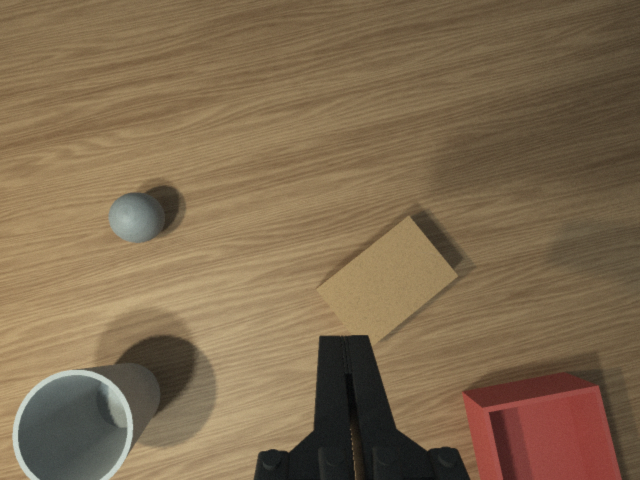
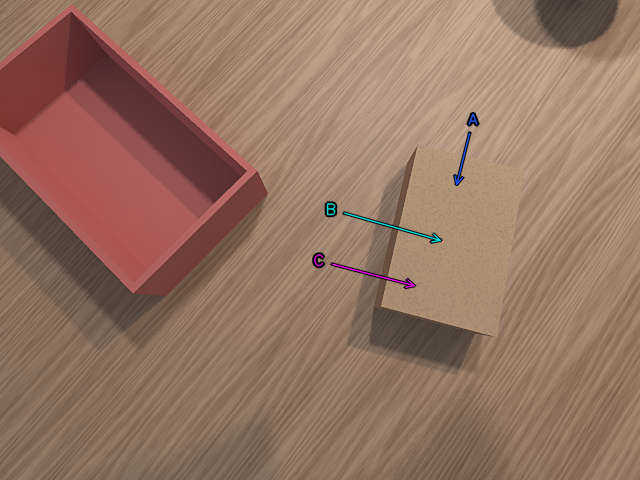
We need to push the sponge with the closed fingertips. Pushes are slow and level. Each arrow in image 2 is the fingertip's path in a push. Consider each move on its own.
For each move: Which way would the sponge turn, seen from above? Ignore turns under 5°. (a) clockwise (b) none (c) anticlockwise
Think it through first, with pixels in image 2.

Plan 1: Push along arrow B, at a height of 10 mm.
Center of mass: [447, 240]
Path: [344, 213] to [440, 240]
The line of the push goes through the center of mass.
That leaves almost no lever to turn it.
Answer: b

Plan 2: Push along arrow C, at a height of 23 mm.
Center of mass: [447, 240]
Path: [331, 264] to [414, 285]
Looking along the push, its line passes 33 mm right of the center of mass.
Pushing on the right turns it counterclockwise.
Answer: c
